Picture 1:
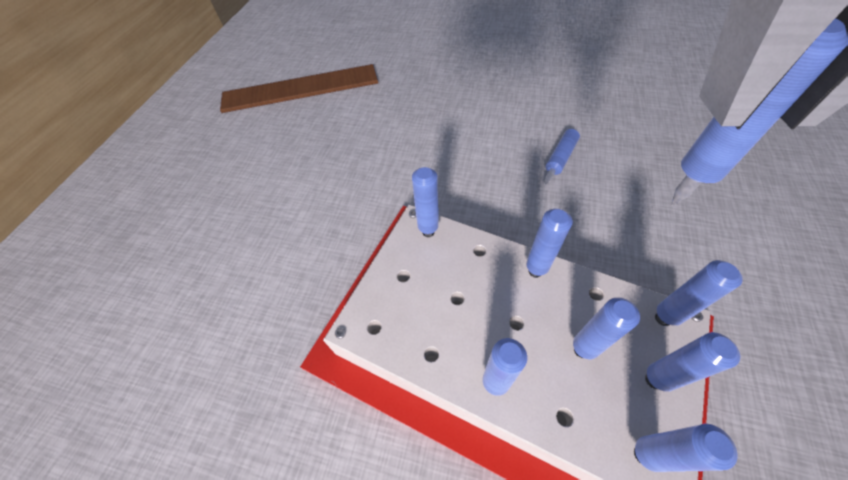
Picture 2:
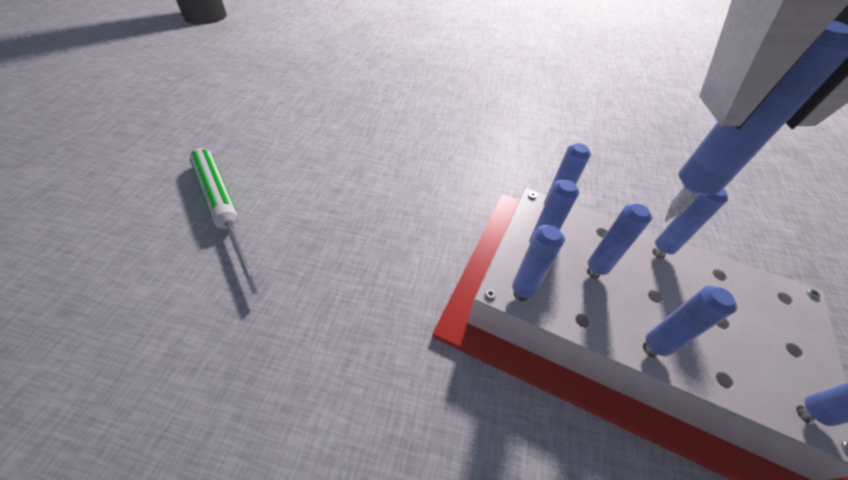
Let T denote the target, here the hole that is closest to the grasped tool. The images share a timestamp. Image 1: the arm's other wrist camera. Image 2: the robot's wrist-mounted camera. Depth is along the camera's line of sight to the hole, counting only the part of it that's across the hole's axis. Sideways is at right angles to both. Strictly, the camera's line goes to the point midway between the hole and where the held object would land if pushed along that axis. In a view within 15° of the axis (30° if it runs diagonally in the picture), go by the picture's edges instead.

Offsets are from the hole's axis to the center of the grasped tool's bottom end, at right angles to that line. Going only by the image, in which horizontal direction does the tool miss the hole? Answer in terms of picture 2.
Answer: Leftward
